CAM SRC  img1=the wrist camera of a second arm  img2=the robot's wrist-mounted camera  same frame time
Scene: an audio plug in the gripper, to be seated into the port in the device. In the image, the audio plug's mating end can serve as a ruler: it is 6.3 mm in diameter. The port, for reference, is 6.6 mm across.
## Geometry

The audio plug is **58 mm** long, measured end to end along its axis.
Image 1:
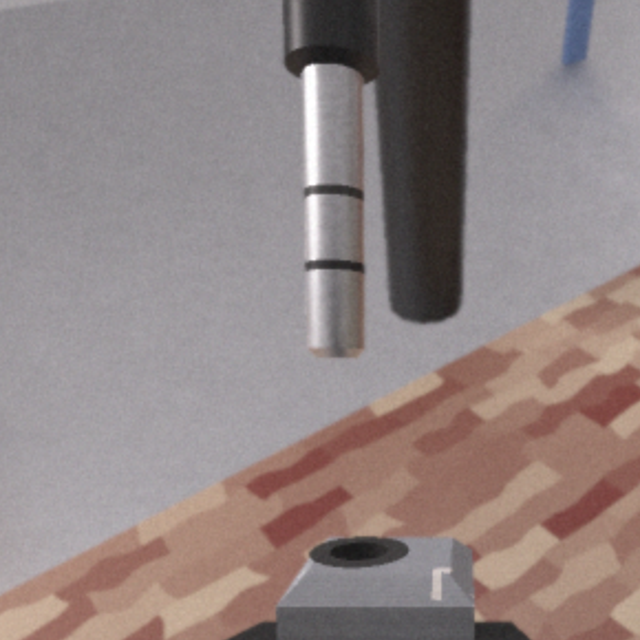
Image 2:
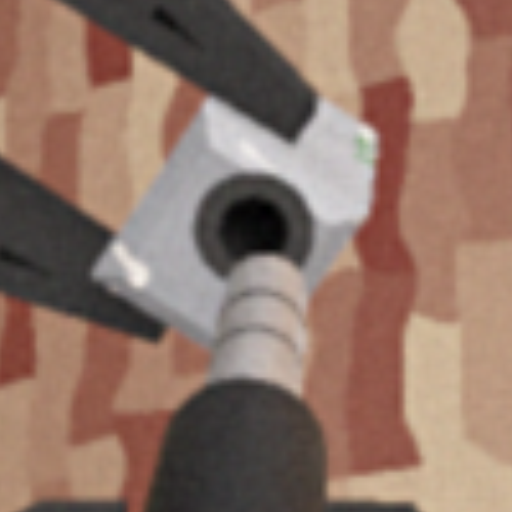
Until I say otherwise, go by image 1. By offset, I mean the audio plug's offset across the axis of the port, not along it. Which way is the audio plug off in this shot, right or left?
It's off to the left.

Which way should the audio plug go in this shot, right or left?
It should go right.

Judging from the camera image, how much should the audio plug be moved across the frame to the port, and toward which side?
2 mm toward the right

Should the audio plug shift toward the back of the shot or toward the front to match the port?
Toward the front

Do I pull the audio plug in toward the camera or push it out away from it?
Pull it in toward the camera, 3 mm.

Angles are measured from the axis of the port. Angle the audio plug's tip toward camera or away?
away
